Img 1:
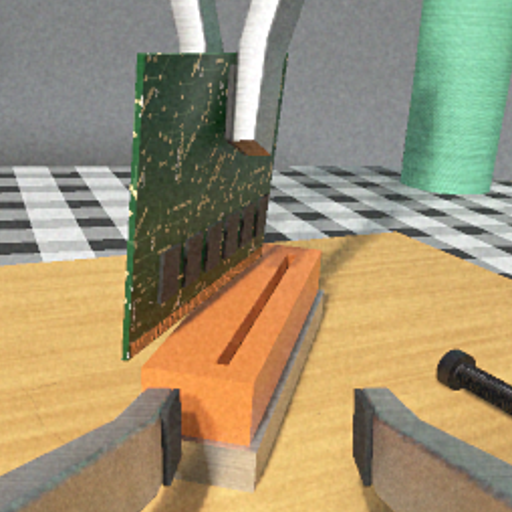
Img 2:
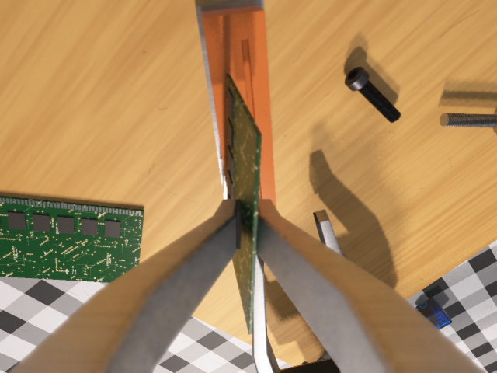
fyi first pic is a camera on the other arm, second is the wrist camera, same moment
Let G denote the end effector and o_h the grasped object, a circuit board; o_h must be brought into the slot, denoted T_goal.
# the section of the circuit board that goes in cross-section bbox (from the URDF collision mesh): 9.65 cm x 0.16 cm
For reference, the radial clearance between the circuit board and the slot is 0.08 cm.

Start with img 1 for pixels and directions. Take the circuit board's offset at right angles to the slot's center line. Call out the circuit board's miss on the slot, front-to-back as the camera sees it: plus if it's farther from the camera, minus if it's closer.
-9 mm
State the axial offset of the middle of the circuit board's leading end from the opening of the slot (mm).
2
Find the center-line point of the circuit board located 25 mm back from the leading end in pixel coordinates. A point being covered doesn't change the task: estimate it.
(214, 213)
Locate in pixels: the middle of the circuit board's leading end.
(205, 297)
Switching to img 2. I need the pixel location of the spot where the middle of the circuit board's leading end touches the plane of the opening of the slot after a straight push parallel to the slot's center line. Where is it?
(227, 163)
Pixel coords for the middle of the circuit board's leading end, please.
(228, 165)
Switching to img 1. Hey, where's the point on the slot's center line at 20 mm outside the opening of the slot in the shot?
(268, 233)
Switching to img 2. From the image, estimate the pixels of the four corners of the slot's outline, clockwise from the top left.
(241, 41), (248, 41), (262, 212), (257, 213)
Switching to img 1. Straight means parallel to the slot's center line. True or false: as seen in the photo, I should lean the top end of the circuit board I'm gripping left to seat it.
True
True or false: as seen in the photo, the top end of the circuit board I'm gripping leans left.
False
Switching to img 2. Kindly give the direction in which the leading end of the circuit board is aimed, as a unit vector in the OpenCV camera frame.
[-0.19, -0.52, 0.84]
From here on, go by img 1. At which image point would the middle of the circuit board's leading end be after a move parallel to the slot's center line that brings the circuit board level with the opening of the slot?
(205, 305)
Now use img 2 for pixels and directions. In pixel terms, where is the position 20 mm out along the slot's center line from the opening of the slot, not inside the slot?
(259, 157)
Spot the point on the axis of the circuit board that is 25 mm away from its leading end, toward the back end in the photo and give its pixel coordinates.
(235, 191)
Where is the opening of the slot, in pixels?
(253, 138)
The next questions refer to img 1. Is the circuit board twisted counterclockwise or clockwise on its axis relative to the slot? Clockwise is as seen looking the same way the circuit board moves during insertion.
clockwise
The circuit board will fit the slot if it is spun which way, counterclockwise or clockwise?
counterclockwise
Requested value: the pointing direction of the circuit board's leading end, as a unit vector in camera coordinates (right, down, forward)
[-0.13, 0.90, 0.42]
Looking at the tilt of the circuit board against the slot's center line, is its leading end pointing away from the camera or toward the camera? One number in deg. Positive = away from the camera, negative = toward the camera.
1.2
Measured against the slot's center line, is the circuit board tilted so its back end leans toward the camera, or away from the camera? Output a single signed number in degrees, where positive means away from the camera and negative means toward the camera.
-1.2
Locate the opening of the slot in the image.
(263, 298)
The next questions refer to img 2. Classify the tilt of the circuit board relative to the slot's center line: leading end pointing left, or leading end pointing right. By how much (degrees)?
3.8° left
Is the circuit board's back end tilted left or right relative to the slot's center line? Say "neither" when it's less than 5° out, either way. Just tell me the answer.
neither
